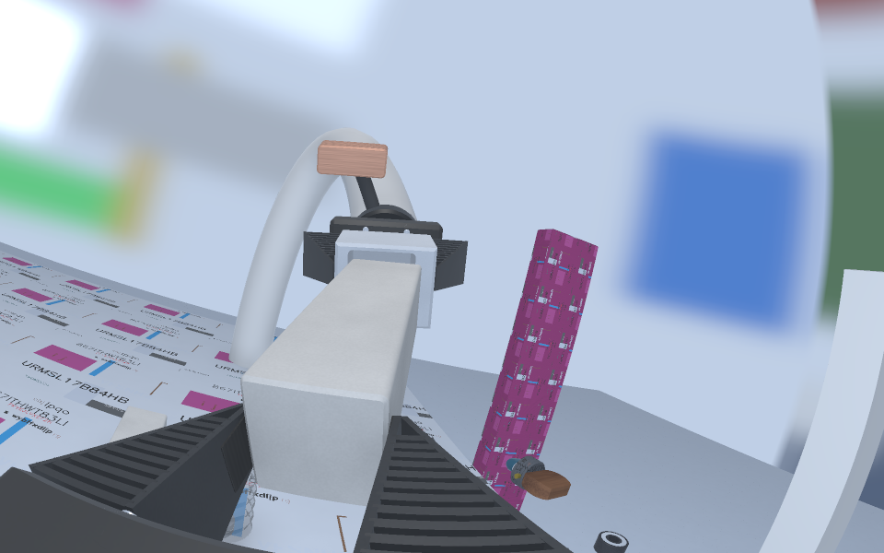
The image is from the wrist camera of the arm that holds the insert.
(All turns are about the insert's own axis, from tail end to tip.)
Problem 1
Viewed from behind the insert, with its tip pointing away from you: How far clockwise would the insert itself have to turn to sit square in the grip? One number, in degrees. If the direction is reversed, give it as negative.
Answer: -4.5
